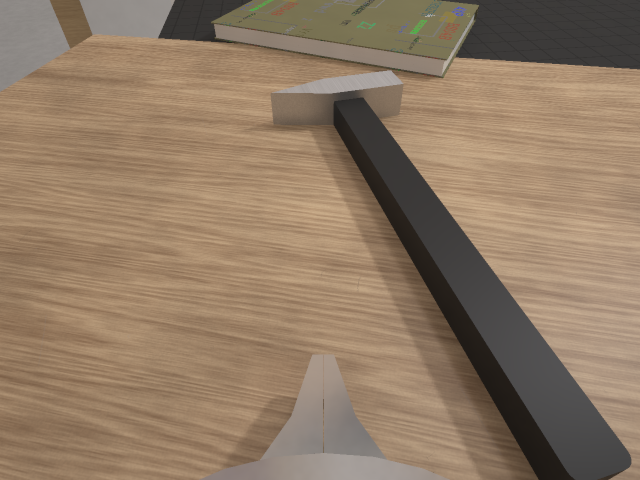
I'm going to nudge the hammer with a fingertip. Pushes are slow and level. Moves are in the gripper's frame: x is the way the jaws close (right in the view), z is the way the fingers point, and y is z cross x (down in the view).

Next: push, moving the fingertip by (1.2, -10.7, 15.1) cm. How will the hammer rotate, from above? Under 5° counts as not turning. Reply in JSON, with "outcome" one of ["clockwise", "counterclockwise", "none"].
{"outcome": "none"}
